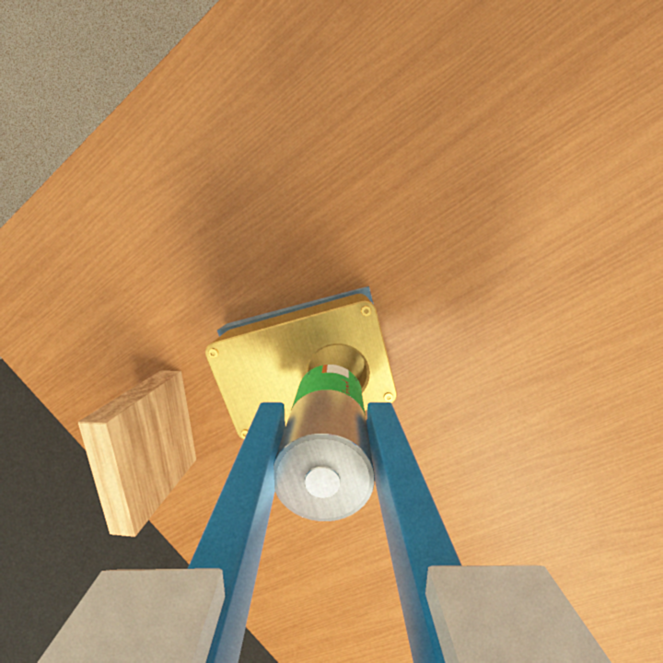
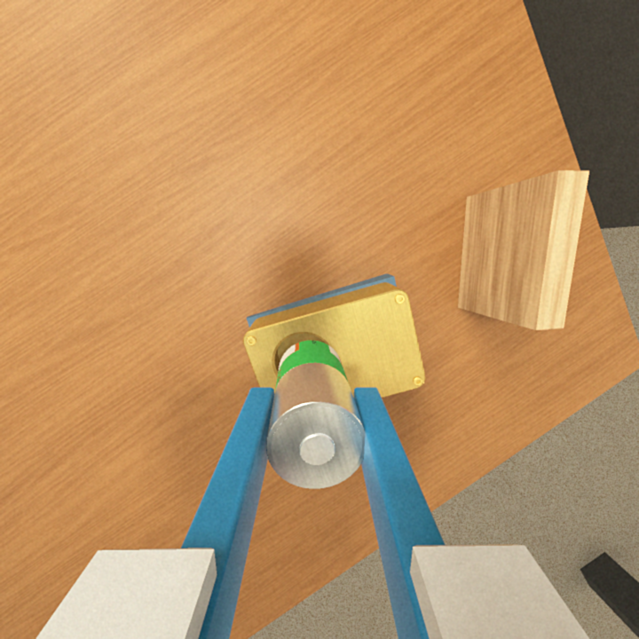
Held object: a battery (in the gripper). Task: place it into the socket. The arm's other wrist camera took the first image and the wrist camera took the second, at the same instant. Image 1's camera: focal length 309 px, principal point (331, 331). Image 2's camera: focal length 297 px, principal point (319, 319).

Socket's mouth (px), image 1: (337, 374)
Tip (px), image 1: (329, 394)
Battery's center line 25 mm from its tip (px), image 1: (327, 420)
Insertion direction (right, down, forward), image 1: [0.00, -0.25, 0.97]
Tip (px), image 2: (310, 369)
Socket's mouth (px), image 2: (303, 361)
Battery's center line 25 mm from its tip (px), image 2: (312, 393)
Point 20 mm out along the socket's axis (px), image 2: (302, 376)
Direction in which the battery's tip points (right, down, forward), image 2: [-0.06, -0.25, 0.97]
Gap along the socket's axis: 19 mm
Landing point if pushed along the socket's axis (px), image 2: (310, 356)
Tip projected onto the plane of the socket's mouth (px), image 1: (329, 379)
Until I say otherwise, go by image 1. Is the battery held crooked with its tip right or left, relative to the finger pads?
Right
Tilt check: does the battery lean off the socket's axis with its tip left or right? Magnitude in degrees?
2° right
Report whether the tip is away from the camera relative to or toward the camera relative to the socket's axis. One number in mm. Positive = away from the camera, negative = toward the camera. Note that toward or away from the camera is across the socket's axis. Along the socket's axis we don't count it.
3
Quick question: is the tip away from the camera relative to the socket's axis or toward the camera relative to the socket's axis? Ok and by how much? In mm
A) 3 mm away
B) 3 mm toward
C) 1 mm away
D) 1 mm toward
A
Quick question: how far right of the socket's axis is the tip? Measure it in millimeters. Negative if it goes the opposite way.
-4
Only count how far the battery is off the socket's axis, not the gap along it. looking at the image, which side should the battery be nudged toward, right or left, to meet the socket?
right
